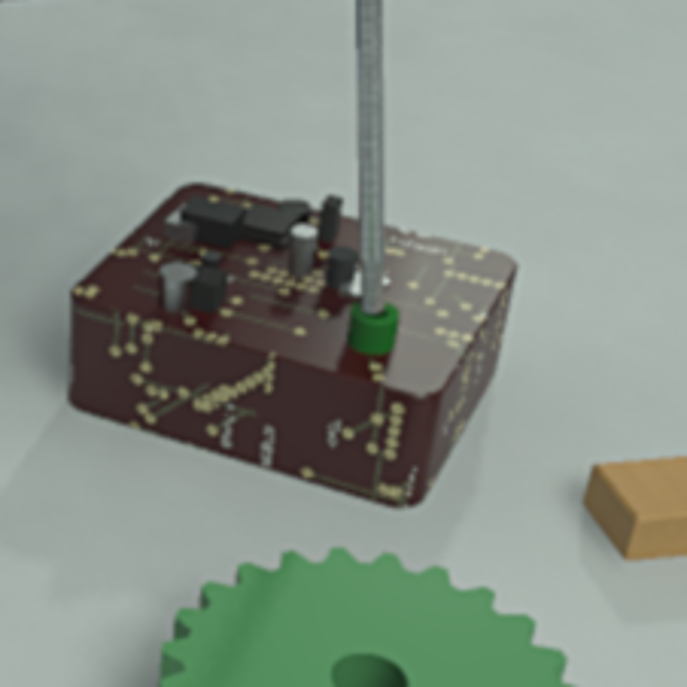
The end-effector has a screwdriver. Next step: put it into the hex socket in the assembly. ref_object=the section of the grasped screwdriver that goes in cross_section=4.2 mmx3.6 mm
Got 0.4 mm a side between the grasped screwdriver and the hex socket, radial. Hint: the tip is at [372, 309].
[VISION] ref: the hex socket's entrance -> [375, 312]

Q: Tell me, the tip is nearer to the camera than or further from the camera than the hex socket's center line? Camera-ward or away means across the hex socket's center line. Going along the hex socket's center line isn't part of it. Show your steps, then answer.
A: Tip at [372, 309], hex socket at [375, 312]
Gap along the axis ≈ 1.9 mm
Pushed straight in, it lands at [370, 318]
Its miss has a component of 7.1 px nearer to the camera
Scale that way ≈ 2.88 px/mm
Offset = 7.1 / 2.88 = 2.5 mm
Answer: Nearer

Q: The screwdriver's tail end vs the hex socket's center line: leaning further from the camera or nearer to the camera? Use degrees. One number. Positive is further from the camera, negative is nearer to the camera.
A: 2

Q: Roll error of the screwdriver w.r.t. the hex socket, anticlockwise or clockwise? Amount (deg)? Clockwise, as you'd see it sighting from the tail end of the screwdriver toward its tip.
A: Can't tell exactly from this view: probably between 35 degrees clockwise and 22 degrees anticlockwise. A closer look or another angle would help.

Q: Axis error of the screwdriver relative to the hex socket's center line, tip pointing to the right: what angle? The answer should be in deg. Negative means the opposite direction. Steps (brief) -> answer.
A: Tip at [372, 309]
50 mm back along its center line: [369, 24]
If it were straight, that would be at [415, 29]
The difference has a component of 45.7 px to the left
At about 6.6 px/mm, that's 45.7 / 6.6 = 6.9 mm
Its tail end leans asin(6.9 / 50) = 8° that way, so its tip points to the right
Answer: 8
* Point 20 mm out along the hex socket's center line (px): [391, 208]
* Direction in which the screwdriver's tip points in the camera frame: [0.13, 0.86, 0.49]
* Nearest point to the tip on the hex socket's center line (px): [376, 302]
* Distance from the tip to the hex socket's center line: 2.5 mm
